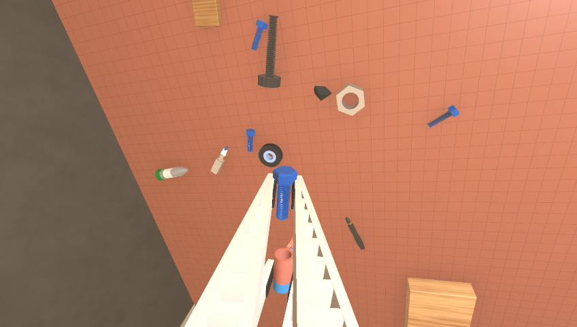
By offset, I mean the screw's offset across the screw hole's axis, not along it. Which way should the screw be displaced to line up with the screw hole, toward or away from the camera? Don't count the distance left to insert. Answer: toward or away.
toward

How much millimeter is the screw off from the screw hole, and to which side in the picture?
3.4 mm to the left

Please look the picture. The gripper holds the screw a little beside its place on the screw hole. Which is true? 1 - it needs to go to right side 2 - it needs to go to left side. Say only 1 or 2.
1

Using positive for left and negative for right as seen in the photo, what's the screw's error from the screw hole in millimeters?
+3.4 mm

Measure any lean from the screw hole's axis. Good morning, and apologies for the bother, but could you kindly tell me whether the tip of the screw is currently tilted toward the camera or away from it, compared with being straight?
Away
